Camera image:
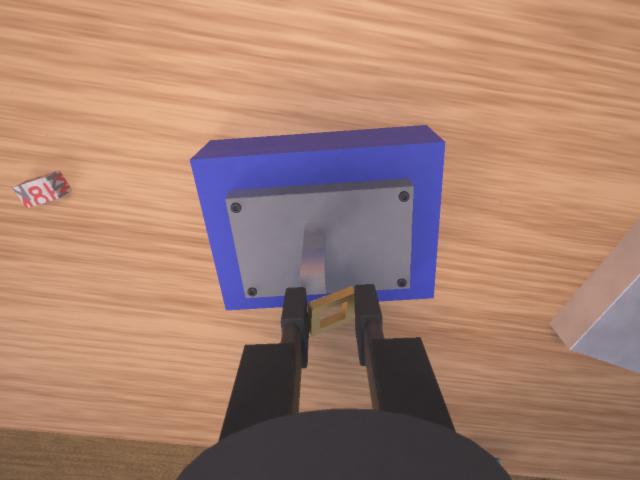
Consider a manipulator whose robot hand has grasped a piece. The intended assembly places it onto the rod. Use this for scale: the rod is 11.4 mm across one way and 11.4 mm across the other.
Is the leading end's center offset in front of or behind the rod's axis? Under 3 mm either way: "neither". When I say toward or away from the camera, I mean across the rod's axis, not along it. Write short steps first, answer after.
Leading end at [329, 308], rod at [313, 284]
Gap along the axis ≈ 14.4 mm
Pushed straight on, it lands at [328, 288]
Its miss has a component of 3.9 px away from the viewer
Scale that way ≈ 1.75 px/mm
Offset = 3.9 / 1.75 = 2.2 mm
So: neither

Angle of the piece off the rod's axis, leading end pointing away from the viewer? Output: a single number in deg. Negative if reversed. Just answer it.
-17

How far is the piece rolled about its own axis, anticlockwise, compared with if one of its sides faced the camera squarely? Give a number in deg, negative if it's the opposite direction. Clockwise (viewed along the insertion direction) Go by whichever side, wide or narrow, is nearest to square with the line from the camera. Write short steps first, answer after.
Across its leading end, its midline runs from [307, 316] to [349, 299]
Square to the camera, that would run from [308, 320] to [349, 295]
So it's rolled about 20° clockwise
So: -20

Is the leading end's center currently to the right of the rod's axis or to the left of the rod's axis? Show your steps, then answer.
Leading end at [329, 308], rod at [313, 284]
Gap along the axis ≈ 14.4 mm
Pushed straight on, it lands at [328, 288]
Its miss has a component of 15.8 px to the right
Scale that way ≈ 2.13 px/mm
Offset = 15.8 / 2.13 = 7.4 mm
So: right

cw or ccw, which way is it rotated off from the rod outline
cw

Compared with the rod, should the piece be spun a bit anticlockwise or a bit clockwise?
anticlockwise

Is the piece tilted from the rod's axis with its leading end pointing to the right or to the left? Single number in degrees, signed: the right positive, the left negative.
-27
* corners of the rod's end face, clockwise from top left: [299, 275], [324, 273], [326, 293], [302, 295]
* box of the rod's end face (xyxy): [299, 273, 326, 295]
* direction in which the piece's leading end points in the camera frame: [-0.45, -0.63, 0.64]
